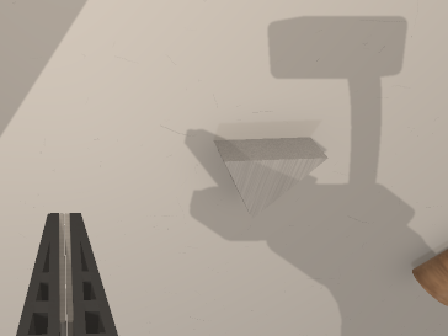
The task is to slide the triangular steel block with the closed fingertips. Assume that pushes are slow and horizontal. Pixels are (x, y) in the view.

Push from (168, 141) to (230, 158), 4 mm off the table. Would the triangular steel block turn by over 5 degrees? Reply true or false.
true
